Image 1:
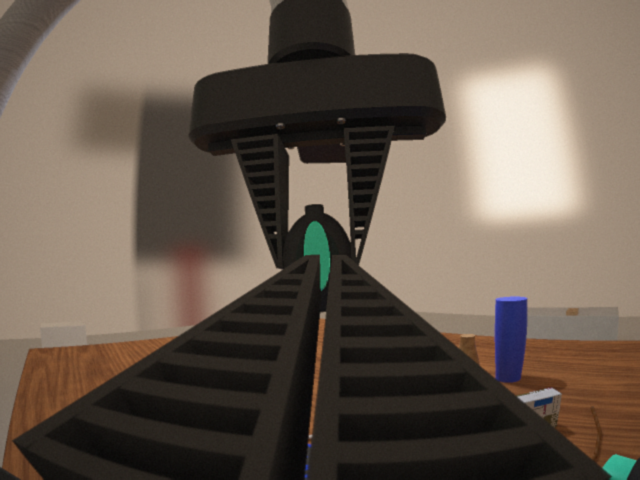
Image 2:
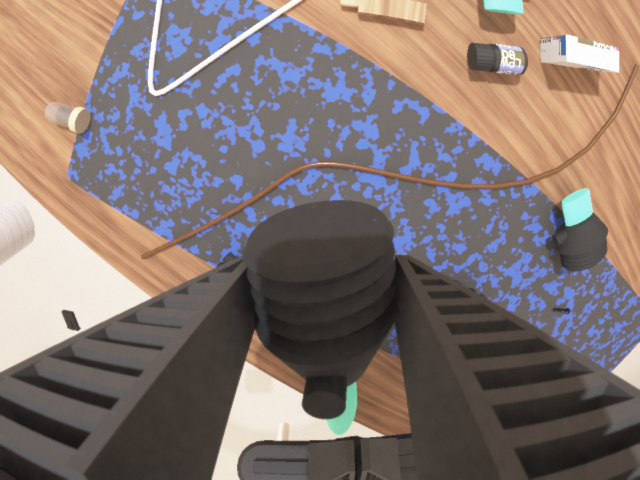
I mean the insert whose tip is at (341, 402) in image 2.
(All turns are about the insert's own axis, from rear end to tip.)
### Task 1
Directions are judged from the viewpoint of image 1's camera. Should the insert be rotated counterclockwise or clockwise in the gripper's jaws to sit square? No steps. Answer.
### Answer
clockwise
